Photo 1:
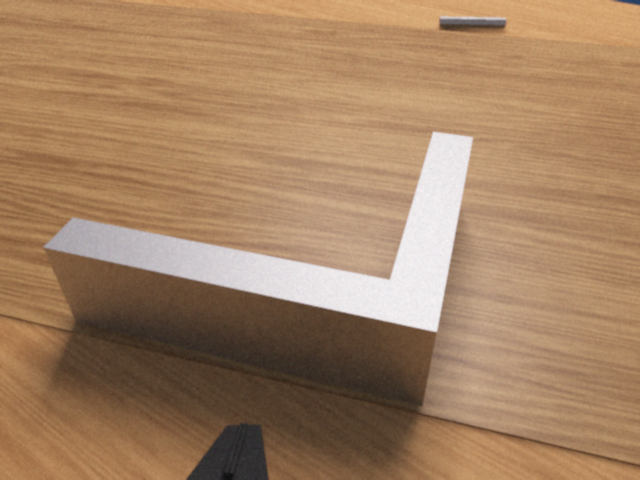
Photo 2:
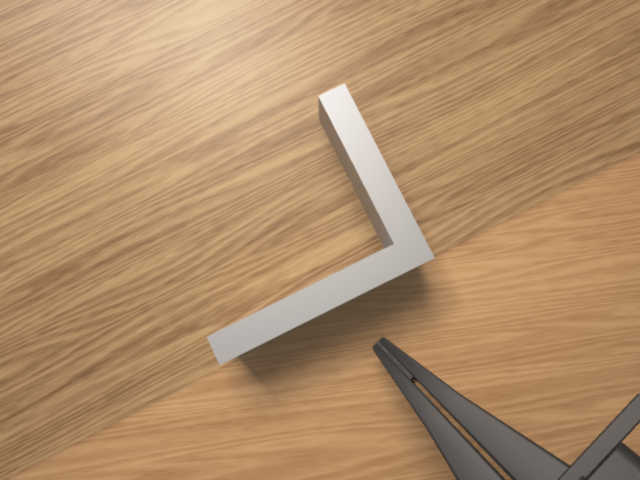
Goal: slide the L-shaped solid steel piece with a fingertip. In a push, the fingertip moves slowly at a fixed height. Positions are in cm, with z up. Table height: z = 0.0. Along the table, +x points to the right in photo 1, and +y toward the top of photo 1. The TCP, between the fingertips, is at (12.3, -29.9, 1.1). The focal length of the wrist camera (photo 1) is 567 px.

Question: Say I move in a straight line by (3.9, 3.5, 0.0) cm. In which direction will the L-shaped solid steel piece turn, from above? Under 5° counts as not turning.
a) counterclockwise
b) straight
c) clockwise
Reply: a
